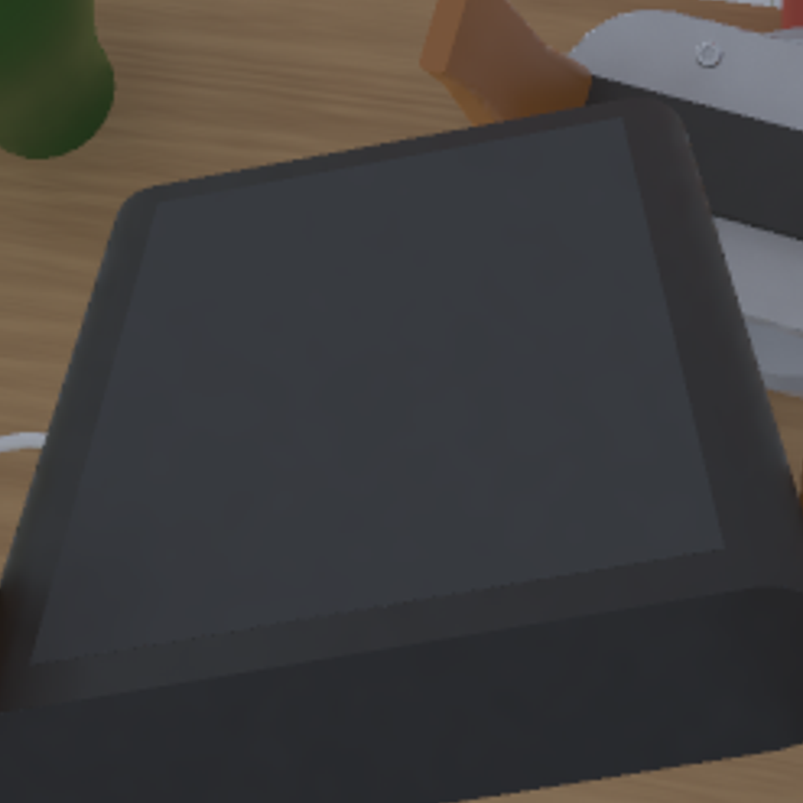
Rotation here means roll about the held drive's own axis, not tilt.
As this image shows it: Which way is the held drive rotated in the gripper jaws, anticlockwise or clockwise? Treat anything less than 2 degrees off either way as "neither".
anticlockwise
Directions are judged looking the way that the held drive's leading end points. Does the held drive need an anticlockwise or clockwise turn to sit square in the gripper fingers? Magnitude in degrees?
11.1 degrees clockwise
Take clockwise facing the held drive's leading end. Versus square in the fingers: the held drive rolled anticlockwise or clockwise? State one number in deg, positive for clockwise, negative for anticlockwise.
+11.1
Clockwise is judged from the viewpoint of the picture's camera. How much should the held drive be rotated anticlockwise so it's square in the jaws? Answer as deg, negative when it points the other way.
-11.1
